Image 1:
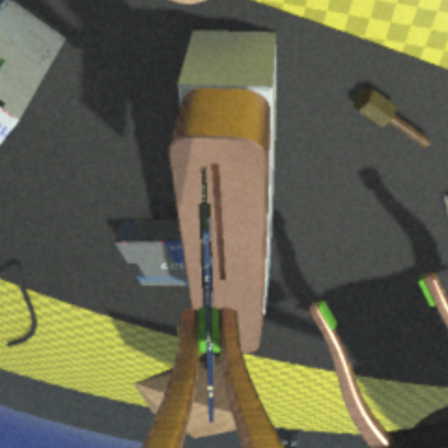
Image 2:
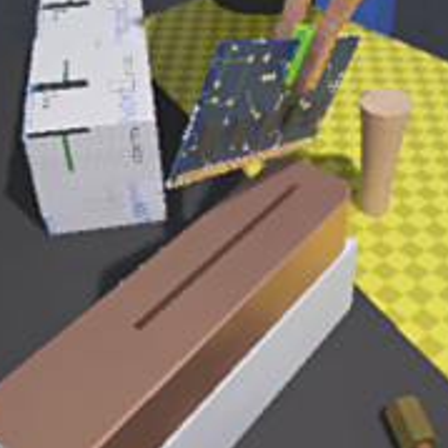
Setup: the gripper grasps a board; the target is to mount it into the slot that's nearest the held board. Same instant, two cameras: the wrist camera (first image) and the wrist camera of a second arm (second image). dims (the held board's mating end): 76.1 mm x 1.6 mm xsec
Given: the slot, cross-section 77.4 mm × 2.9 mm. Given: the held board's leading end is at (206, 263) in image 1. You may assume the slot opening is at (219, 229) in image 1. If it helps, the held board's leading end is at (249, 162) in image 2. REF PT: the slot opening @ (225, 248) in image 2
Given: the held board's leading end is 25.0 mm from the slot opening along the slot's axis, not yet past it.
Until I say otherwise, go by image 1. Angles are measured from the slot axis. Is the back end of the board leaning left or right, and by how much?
Right, 7°

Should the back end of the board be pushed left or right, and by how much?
Left, 7°

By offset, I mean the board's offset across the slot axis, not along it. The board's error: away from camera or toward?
Toward the camera.

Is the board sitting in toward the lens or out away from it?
in

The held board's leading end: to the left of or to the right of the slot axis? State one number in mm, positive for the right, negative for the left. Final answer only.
-2

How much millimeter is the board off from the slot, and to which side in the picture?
2 mm to the left

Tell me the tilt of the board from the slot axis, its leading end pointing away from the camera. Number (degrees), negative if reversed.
+24

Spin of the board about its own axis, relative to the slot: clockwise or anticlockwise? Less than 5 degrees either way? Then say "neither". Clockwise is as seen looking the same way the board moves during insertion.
neither

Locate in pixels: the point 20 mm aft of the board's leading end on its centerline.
(208, 298)

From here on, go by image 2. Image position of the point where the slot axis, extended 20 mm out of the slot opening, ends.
(223, 199)

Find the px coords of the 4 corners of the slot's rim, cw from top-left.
(133, 324), (293, 183), (300, 186), (141, 329)

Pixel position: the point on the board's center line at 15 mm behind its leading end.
(267, 119)

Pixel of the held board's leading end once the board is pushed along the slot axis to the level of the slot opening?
(250, 224)

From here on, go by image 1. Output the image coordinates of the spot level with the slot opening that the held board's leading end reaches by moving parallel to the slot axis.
(216, 208)
